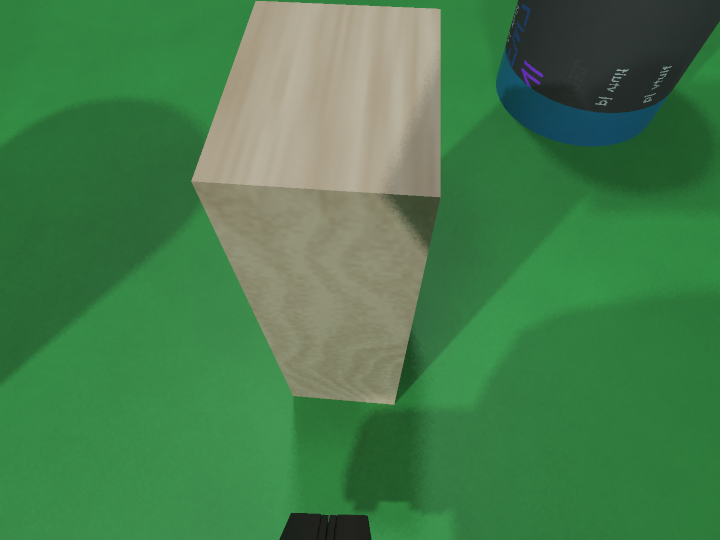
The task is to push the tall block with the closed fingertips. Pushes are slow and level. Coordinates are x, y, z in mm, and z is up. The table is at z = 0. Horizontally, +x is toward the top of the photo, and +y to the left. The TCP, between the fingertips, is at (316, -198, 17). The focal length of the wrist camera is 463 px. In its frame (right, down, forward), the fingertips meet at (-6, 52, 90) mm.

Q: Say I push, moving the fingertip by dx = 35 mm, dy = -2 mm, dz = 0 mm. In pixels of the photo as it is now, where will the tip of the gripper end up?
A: (343, 364)

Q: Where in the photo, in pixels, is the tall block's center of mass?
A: (344, 260)

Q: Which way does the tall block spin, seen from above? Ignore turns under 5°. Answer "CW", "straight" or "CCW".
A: straight
